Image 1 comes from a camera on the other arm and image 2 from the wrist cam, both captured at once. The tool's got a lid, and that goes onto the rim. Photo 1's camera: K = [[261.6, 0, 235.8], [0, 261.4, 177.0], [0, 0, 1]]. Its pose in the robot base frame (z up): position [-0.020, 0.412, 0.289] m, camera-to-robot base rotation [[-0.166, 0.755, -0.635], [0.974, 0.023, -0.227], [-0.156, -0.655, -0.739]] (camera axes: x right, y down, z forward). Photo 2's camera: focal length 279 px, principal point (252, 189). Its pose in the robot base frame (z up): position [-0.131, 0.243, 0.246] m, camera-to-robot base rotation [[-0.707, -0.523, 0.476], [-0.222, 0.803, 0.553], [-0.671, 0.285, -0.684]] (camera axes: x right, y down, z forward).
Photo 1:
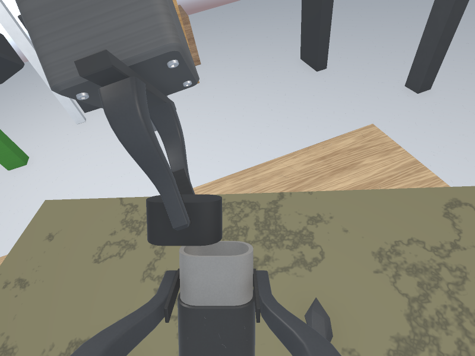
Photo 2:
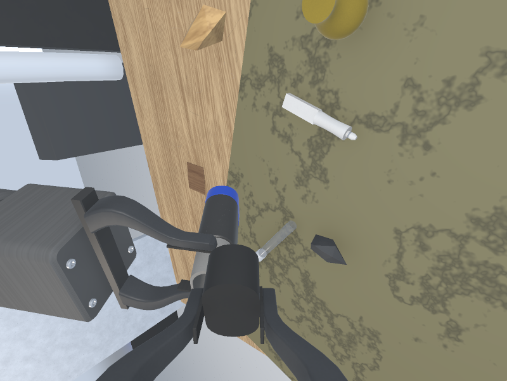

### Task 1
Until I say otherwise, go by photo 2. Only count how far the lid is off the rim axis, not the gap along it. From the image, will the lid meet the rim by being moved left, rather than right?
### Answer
Yes
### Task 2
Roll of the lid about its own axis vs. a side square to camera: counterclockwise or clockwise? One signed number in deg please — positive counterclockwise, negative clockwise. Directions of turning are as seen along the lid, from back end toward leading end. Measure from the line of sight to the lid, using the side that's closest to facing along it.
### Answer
4.9
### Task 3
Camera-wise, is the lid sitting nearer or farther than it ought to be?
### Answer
nearer
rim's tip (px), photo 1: (216, 248)
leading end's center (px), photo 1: (185, 238)
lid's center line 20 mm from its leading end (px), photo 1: (185, 201)
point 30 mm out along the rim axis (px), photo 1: (216, 187)
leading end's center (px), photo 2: (234, 272)
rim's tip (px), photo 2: (211, 292)
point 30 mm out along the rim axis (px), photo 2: (203, 351)
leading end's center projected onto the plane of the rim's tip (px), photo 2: (234, 271)
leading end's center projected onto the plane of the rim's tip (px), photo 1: (185, 239)
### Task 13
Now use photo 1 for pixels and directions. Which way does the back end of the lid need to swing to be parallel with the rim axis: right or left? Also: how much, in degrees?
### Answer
0.0°
